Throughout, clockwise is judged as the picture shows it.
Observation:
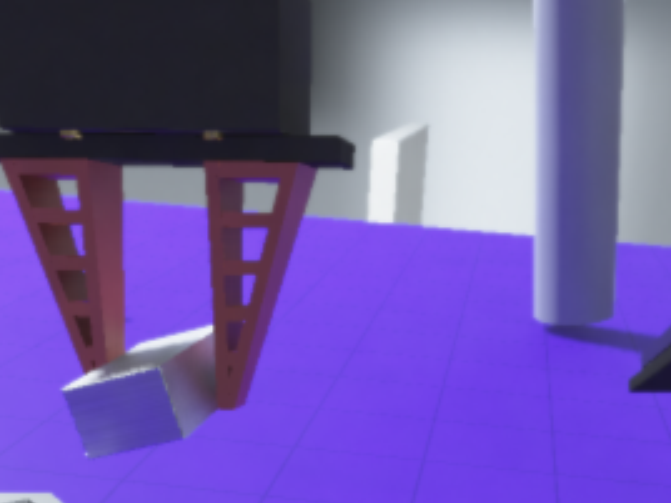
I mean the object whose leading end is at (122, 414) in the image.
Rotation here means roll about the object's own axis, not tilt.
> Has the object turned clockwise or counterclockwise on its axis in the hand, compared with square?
counterclockwise
